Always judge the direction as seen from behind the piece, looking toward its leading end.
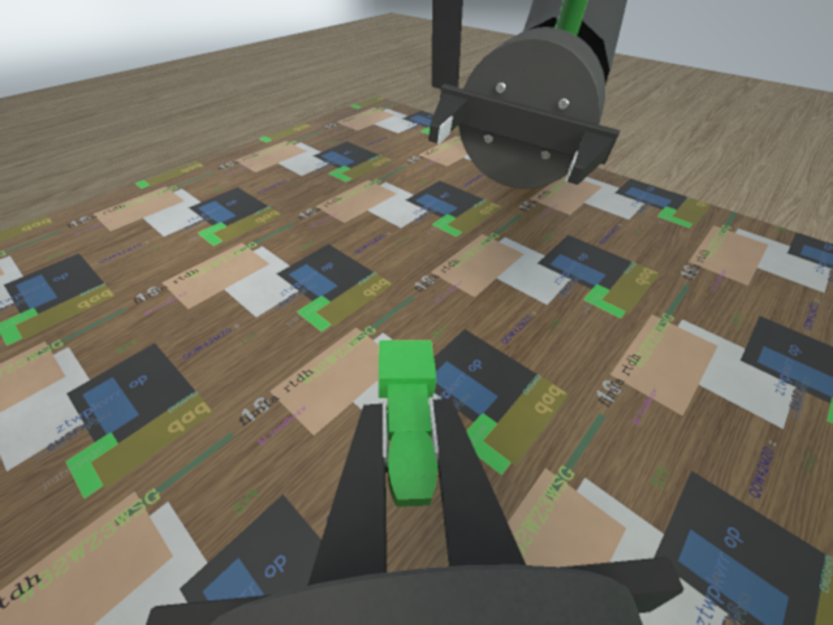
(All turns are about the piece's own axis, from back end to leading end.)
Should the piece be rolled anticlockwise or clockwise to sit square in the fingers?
Anticlockwise

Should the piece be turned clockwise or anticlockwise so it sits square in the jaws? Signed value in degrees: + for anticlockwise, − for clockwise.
6

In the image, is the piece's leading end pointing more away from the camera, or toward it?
Away
